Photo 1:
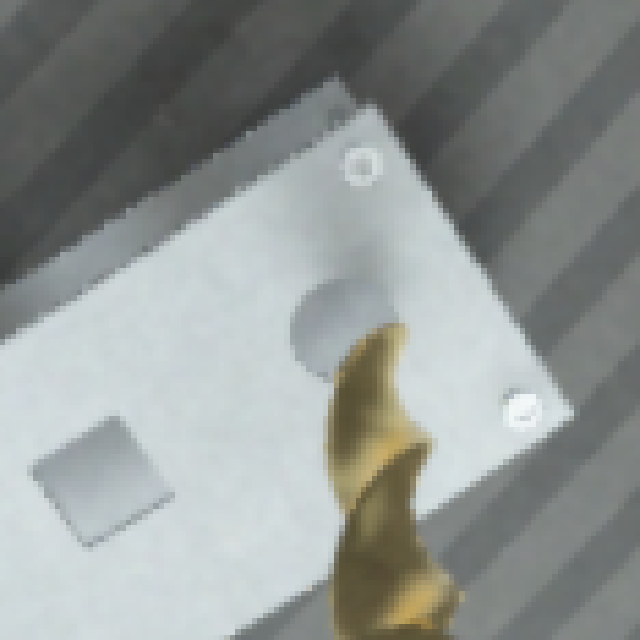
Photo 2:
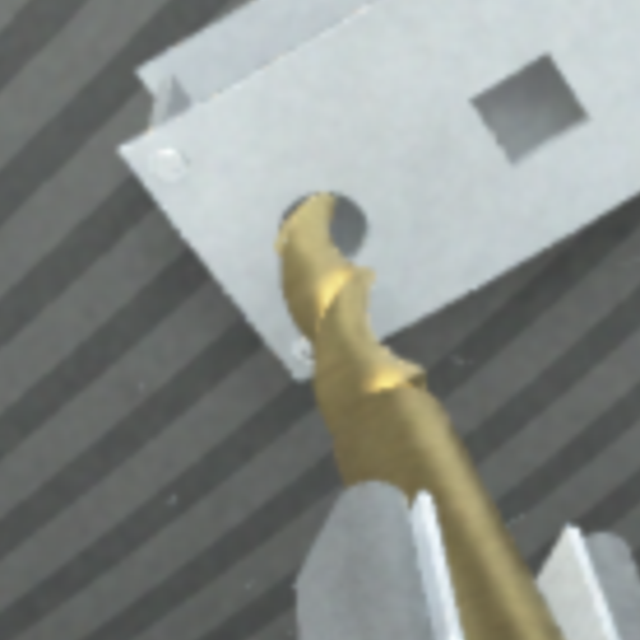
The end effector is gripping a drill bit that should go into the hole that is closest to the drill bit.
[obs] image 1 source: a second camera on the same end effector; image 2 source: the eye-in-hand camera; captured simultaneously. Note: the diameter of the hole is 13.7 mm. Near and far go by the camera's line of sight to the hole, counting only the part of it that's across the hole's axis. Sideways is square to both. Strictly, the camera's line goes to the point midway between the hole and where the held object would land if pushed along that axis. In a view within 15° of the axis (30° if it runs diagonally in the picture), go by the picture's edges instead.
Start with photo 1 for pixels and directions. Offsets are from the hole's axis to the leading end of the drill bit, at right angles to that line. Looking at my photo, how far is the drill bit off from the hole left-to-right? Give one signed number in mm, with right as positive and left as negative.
+1.1 mm

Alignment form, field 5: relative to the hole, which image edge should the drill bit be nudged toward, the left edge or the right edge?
Left edge

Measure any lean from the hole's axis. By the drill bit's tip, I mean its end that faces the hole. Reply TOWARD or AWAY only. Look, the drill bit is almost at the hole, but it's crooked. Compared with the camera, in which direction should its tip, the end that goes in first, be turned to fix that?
AWAY

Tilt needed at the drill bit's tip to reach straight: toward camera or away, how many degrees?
Away, 5°

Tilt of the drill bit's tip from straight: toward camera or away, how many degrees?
Toward, 5°

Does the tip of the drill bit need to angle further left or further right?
Further left

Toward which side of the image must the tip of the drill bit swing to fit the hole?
Left

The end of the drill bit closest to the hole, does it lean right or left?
It leans right.

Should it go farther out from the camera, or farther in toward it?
Farther in toward the camera, 4.0 mm.

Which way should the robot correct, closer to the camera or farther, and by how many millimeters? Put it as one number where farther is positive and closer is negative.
-4.0 mm
